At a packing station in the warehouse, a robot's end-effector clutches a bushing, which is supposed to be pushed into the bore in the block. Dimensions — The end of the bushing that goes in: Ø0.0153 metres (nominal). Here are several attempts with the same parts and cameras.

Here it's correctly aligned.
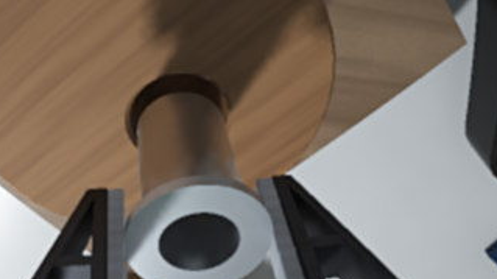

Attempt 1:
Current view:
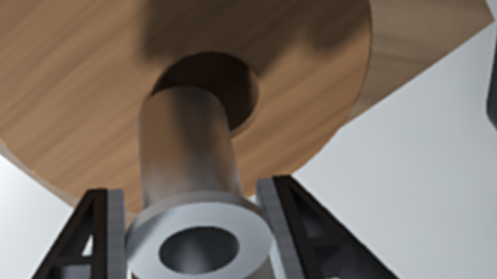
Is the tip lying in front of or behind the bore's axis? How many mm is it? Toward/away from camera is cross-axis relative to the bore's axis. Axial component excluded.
3 mm behind
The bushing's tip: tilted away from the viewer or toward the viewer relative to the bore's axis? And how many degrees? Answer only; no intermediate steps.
4° toward
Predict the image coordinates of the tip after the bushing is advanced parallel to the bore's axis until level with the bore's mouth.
(181, 119)

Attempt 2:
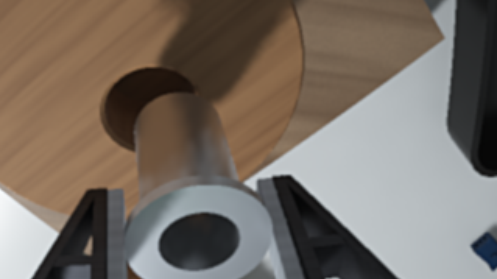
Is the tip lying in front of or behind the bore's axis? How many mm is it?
0 mm
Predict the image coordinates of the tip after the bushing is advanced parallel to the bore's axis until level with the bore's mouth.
(174, 107)
